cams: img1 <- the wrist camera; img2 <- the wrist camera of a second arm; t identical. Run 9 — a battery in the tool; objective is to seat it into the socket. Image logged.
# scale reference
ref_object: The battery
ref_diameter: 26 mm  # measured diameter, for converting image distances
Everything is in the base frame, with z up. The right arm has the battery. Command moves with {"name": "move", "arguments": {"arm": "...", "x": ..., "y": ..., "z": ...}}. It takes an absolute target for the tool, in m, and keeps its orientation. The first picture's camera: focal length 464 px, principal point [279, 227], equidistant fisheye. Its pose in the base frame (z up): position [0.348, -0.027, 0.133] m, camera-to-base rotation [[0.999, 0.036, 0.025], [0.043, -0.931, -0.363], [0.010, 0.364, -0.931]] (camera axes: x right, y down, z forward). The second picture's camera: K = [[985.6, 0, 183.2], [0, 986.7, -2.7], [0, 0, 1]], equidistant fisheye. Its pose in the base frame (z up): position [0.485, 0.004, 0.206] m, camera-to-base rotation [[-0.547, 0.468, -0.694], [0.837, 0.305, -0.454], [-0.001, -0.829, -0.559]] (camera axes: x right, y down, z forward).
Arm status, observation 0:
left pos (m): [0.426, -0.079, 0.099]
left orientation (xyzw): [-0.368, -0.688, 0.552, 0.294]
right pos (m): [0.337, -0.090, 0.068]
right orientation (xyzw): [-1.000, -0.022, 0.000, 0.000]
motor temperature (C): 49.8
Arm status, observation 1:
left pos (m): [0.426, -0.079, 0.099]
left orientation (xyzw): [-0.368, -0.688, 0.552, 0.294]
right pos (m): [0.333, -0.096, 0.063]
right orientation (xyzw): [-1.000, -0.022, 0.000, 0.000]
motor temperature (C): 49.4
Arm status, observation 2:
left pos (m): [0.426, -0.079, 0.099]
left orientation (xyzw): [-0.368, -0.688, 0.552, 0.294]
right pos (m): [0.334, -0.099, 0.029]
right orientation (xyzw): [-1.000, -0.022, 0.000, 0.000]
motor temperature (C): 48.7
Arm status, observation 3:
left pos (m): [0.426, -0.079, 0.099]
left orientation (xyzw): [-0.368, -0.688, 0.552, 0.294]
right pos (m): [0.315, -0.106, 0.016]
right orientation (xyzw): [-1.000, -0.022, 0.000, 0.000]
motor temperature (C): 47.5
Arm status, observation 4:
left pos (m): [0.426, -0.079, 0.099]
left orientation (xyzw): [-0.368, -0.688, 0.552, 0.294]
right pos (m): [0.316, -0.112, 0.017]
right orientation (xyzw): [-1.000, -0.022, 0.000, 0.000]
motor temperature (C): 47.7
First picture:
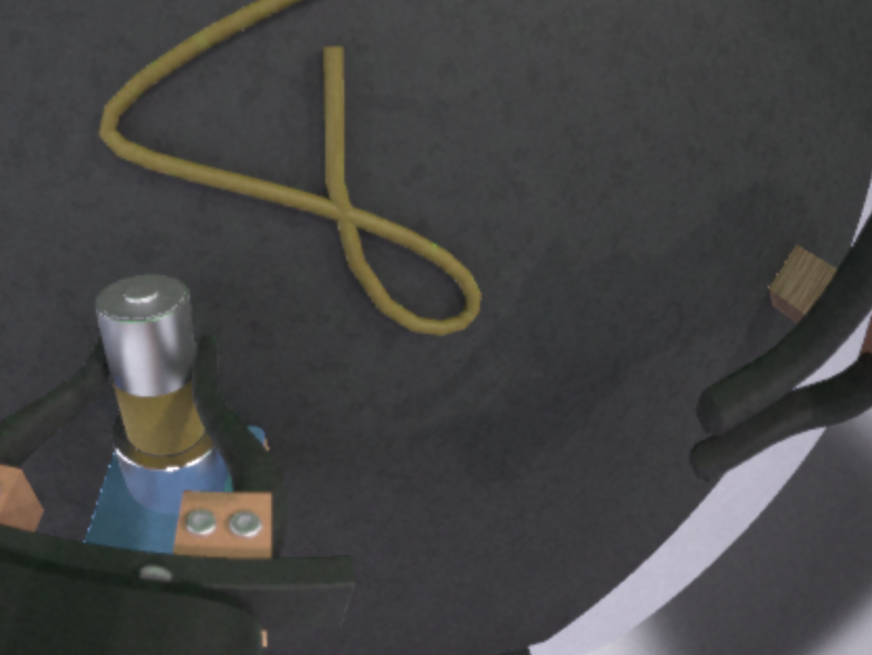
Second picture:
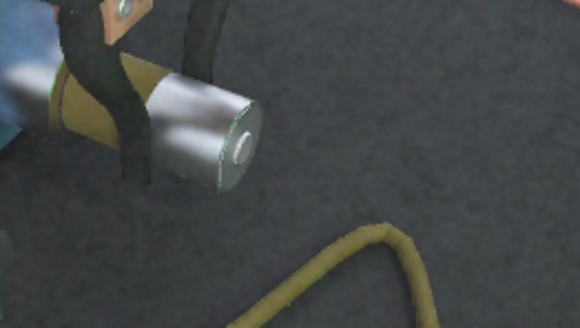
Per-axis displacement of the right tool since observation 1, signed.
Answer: [-0.017, -0.016, -0.046]
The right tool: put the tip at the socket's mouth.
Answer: {"name": "move", "arguments": {"arm": "right", "x": 0.316, "y": -0.112, "z": 0.017}}
